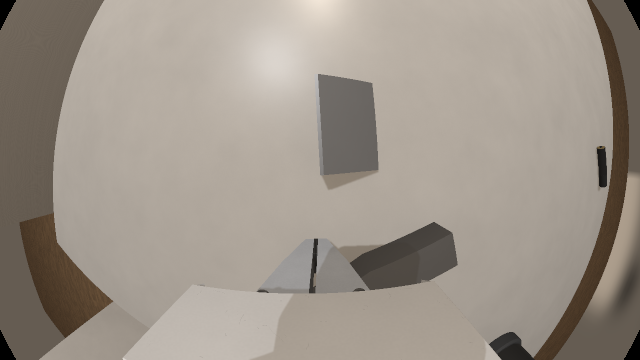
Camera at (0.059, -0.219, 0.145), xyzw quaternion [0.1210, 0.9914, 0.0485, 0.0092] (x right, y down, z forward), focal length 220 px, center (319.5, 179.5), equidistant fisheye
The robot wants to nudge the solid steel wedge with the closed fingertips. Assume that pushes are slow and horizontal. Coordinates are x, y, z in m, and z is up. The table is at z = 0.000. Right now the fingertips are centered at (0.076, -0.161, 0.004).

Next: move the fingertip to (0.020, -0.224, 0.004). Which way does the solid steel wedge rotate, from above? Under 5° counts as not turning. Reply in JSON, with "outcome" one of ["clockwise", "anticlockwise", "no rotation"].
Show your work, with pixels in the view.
The push goes from (316, 247) to (376, 137).
In the view, it goes mostly up.
The center of mass is at (340, 125).
The push's line passes right of the center of mass.
Pushing up, right of the center of mass, turns it counterclockwise.
Answer: {"outcome": "anticlockwise"}

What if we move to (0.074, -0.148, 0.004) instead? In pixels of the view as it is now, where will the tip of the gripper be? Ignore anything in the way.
(324, 263)
